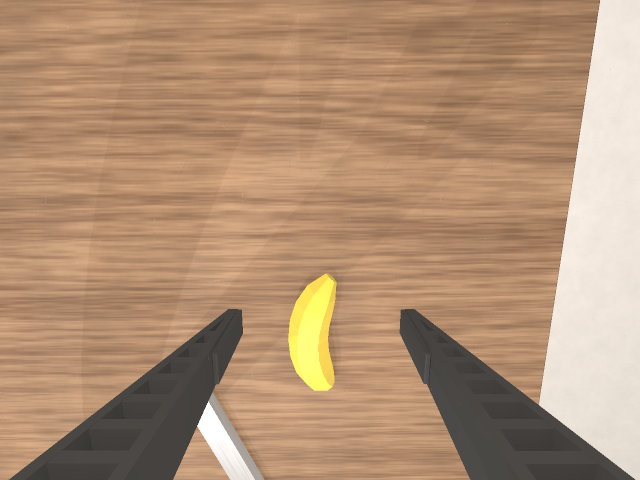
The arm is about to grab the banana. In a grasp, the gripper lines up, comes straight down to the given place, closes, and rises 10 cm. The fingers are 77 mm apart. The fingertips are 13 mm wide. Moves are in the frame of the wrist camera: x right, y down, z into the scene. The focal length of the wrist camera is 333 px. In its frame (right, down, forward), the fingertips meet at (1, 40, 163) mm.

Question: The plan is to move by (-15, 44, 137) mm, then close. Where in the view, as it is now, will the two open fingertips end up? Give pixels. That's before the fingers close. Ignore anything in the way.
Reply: (261, 332) and (346, 332)

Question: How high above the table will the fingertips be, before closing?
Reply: 8 mm

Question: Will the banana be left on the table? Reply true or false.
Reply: false
